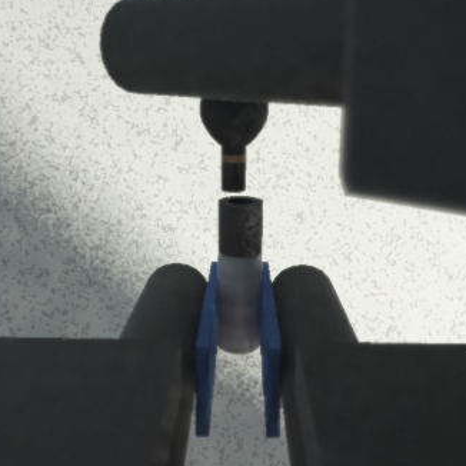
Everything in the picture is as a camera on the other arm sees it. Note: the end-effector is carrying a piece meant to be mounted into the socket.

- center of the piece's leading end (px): (233, 190)
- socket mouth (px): (240, 201)
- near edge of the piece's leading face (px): (233, 193)
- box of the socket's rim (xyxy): [227, 198, 253, 204]
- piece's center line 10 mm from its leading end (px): (233, 122)
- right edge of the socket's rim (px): (253, 201)
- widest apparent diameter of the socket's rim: 25 px
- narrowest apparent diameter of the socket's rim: 6 px
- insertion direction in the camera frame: [-0.01, 0.98, 0.20]
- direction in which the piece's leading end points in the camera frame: [-0.01, 0.98, 0.19]
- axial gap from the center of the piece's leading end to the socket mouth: 2.4 mm
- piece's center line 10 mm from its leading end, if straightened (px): (234, 122)
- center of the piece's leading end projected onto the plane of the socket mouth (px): (233, 205)

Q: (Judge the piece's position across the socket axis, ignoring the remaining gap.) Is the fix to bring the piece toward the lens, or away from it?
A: Away from the lens, 2.7 mm.
